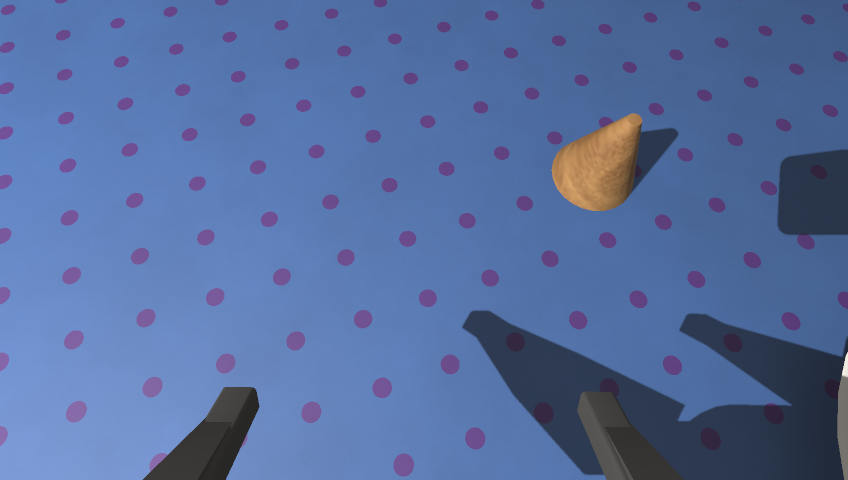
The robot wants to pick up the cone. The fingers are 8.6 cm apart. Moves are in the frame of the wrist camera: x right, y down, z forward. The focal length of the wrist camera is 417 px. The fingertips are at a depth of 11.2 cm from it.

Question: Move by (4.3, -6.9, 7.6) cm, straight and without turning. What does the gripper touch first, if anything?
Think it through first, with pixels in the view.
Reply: Path of the gripper's tip: (418, 399) to (515, 180)
Height above the table: 8.6 cm to 3.9 cm
Nothing is in the way.
Answer: Nothing

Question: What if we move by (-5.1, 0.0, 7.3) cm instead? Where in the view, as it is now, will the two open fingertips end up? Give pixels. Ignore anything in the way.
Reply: (209, 335) and (403, 337)

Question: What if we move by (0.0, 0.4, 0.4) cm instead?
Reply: (264, 404) and (572, 408)

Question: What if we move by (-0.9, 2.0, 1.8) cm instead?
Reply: (250, 439) and (527, 443)
